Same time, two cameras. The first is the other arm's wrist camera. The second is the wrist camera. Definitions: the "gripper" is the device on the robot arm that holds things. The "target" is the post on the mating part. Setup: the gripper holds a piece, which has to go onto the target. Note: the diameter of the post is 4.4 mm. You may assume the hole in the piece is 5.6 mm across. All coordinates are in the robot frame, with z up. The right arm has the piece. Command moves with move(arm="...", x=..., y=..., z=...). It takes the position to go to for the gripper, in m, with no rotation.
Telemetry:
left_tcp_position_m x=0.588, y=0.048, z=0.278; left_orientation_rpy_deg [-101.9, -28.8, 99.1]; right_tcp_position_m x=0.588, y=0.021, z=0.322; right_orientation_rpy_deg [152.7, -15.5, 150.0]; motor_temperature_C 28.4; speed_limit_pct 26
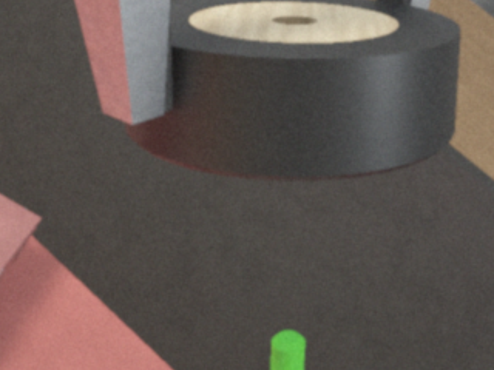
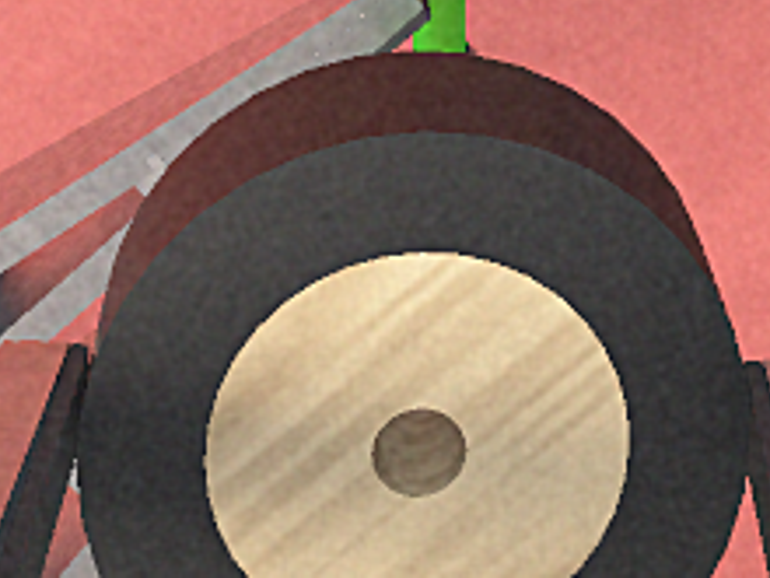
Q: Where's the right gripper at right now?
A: x=0.588, y=0.021, z=0.322
